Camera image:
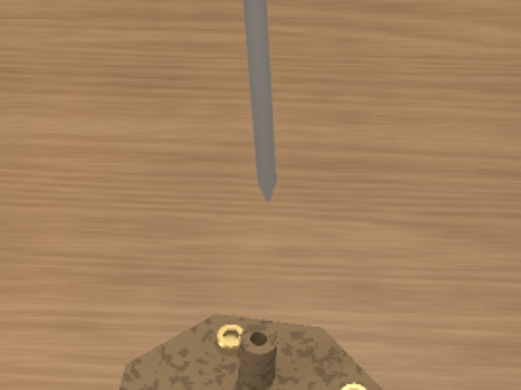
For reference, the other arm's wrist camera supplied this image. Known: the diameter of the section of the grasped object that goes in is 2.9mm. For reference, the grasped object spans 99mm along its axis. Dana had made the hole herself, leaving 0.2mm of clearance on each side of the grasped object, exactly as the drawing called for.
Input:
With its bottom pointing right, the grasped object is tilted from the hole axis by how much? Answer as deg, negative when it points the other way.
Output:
+5
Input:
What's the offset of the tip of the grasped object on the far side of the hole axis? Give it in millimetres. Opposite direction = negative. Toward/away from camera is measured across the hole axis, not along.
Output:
+1
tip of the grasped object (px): (268, 202)
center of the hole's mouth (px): (258, 338)
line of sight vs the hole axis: 37 degrees
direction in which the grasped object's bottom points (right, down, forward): [0.10, 0.54, 0.83]
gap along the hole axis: 34 mm
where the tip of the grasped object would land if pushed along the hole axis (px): (259, 336)
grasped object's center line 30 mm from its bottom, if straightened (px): (279, 28)
